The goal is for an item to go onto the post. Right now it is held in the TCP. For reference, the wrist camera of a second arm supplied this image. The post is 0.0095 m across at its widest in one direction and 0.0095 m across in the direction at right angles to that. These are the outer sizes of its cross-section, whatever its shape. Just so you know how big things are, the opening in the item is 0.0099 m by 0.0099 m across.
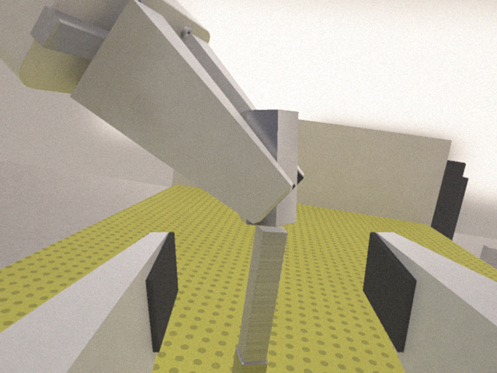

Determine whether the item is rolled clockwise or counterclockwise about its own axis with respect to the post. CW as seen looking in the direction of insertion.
clockwise
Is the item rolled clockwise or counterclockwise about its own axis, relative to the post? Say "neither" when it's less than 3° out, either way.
clockwise
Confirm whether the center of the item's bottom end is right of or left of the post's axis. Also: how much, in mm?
2.1 mm left
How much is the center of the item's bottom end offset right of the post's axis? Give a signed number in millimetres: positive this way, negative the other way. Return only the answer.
-2.1
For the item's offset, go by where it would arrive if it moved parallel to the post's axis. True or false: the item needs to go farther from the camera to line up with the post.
True
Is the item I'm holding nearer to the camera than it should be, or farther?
It's nearer than it should be.
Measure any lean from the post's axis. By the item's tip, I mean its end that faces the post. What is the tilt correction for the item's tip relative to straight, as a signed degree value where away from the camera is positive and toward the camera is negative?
+3°
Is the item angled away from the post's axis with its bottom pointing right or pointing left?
right
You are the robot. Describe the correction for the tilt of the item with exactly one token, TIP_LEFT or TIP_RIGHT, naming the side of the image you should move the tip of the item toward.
TIP_LEFT
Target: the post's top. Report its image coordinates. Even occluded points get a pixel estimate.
(271, 227)
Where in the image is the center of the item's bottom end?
(267, 221)
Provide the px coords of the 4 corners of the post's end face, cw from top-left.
(255, 223), (279, 224), (288, 232), (263, 231)
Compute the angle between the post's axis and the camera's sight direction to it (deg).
74
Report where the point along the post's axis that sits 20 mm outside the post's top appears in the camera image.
(280, 174)
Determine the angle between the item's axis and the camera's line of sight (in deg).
78
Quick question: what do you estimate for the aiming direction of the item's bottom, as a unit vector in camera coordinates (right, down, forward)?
[-0.01, 0.99, 0.13]
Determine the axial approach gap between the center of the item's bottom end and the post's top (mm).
3.4
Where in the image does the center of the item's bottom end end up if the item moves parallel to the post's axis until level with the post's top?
(265, 230)
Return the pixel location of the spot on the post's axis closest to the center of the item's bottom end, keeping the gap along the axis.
(273, 219)
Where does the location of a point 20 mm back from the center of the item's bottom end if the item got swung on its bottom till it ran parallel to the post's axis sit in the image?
(275, 165)
